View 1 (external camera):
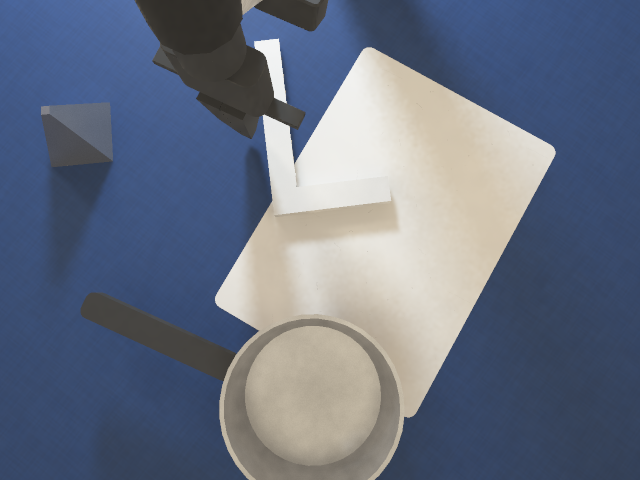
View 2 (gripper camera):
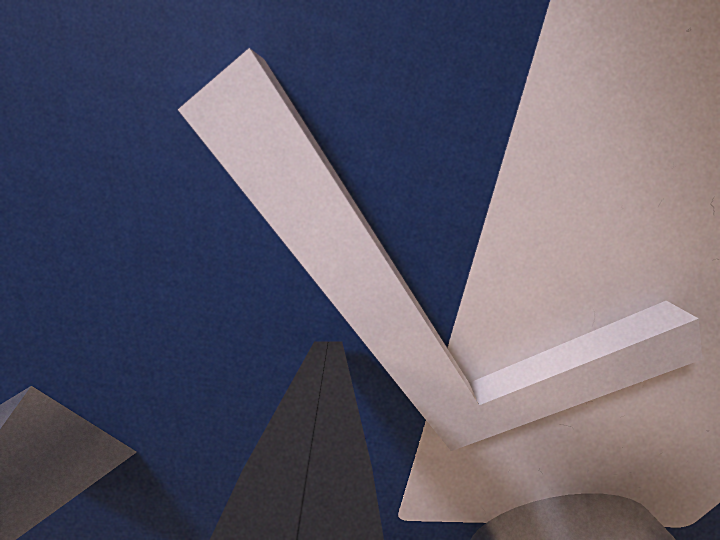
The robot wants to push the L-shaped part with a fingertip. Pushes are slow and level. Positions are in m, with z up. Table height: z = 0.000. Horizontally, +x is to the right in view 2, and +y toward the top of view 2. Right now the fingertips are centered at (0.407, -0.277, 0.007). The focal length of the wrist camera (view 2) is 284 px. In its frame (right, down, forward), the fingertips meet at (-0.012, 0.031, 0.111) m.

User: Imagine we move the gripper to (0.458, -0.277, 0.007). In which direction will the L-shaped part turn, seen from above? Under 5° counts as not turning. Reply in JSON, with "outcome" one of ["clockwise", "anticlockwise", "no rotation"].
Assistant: {"outcome": "no rotation"}

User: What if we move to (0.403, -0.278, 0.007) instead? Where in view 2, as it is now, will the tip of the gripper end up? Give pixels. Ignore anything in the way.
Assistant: (320, 349)
